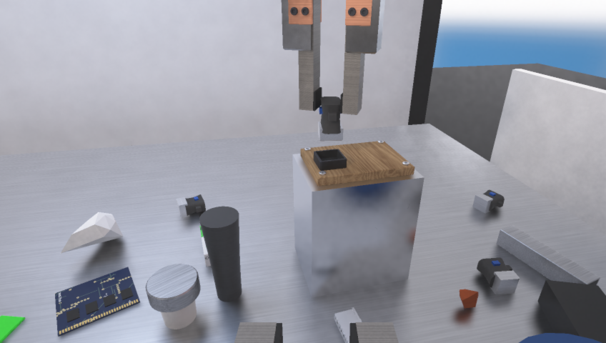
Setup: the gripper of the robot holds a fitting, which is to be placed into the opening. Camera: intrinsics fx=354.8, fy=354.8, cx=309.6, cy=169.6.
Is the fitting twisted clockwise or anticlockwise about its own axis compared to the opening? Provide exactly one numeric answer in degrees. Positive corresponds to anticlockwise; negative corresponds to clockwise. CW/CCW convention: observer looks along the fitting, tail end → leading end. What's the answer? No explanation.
-11.1

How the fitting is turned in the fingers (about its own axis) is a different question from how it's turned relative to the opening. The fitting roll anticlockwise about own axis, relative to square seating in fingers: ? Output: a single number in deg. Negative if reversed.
21.1

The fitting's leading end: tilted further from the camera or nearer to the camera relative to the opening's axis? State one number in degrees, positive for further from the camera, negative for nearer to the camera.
0.0
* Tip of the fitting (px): (330, 136)
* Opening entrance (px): (329, 154)
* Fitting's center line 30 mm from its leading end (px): (330, 100)
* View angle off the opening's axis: 66.2°
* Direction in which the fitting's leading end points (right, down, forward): [0.00, 0.90, 0.44]
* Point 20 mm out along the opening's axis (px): (330, 132)
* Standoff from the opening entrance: 16.1 mm
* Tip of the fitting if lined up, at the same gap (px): (330, 136)
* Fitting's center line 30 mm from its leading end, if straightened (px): (330, 100)
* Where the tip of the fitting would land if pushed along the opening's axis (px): (329, 154)
